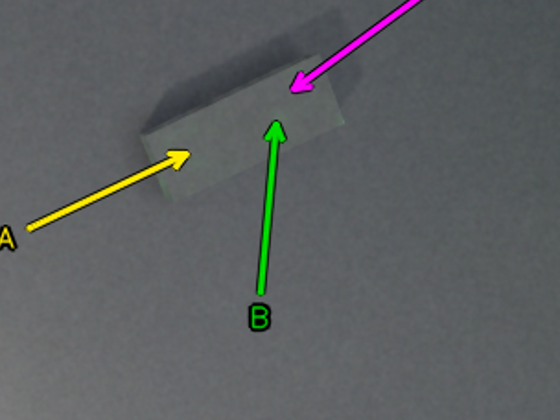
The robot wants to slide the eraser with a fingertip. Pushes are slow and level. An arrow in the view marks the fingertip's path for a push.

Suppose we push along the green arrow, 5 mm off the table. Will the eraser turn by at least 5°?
Yes.

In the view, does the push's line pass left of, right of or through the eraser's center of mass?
Right of it

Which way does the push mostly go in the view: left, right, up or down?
up

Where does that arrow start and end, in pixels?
From (260, 292) to (276, 124)
